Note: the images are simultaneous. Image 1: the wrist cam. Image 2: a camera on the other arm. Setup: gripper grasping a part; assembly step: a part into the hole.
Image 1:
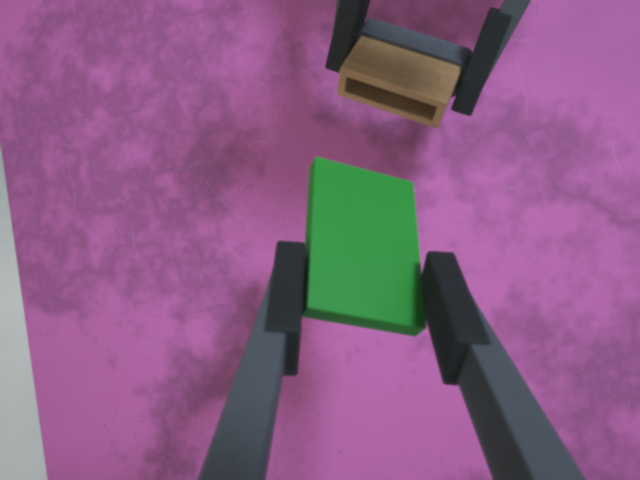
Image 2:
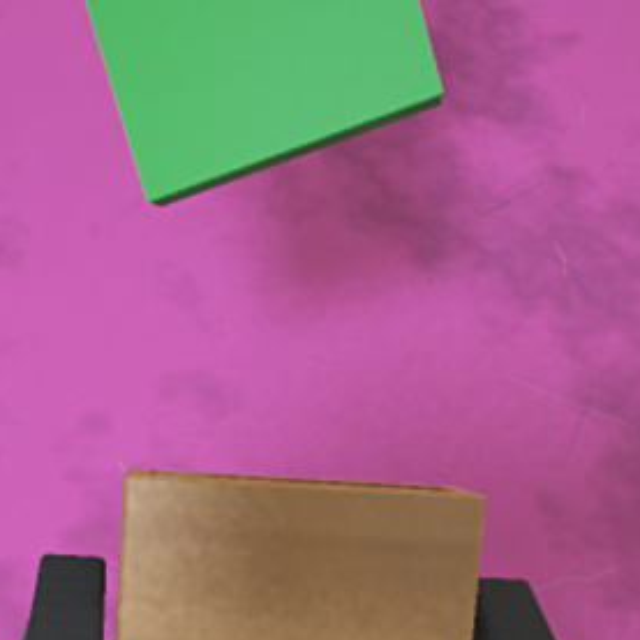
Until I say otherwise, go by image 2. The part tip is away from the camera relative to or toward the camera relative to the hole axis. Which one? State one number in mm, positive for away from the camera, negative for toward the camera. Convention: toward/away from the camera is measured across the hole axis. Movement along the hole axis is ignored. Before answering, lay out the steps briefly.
Image 2: tip at (293, 154), hole at (299, 480)
Image 1: tip at (361, 175), hole at (389, 98)
Let g be the gap along the axis, d the offset away from image 2's camera, and s the offset to the right in image 2
s ≈ -3.2 mm
In image 2 it looks 35.2 mm out along the axis: 1.0 g + 0.07 d = 35.2
In image 1 it looks 24.0 mm out along the axis: 0.64 g + 0.77 d + 0.05 s = 24.0
Solving: g = 35.0 mm, d = 2.3 mm
Answer: 2.3
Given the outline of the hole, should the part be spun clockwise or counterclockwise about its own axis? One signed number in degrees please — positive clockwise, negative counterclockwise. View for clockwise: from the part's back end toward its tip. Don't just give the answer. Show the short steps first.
Across its tip, its midline runs from (154, 205) to (443, 99)
Matched to the hole, that would run from (149, 200) to (438, 108)
So it's rolled about 15° clockwise
Answer: -15
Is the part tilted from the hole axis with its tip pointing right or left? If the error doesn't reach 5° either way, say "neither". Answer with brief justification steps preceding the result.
Tip at (293, 154)
10 mm back along its center line: (267, 62)
If it were straight, that would be at (300, 58)
The difference has a component of 33.1 px left
At about 9.32 px/mm, that's 33.1 / 9.32 = 3.6 mm
Its back end leans asin(3.6 / 10) = 21° that way, so its tip points right
Answer: Right
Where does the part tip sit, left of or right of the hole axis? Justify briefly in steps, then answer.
Tip at (293, 154), hole at (299, 480)
Gap along the axis ≈ 35.2 mm
Pushed straight in, it lands at (270, 477)
Its miss has a component of 28.8 px left
Scale that way ≈ 8.96 px/mm
Offset = 28.8 / 8.96 = 3.2 mm
Answer: Left
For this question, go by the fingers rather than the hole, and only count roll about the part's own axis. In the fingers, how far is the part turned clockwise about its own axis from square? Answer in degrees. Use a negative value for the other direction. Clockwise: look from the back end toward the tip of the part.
15
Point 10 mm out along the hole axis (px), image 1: (380, 116)
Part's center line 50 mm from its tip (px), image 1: (364, 322)
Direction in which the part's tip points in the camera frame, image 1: [0.03, -0.84, 0.55]
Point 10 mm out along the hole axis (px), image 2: (306, 389)
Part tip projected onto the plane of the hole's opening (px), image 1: (395, 107)
